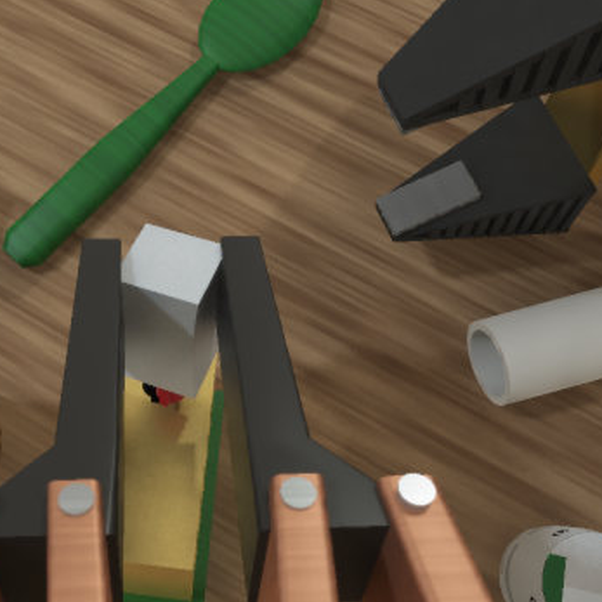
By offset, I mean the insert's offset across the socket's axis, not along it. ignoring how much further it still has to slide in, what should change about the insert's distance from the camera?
make it farther
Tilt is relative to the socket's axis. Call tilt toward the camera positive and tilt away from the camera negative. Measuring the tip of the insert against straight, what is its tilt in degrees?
+6°
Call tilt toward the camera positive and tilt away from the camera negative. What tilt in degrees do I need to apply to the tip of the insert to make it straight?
-6°
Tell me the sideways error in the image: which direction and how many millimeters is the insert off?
Right, 2.9 mm
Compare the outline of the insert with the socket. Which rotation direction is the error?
Clockwise
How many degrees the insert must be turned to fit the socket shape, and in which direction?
15° counterclockwise
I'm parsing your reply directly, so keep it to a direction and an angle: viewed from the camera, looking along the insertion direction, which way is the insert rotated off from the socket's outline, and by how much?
clockwise 15°
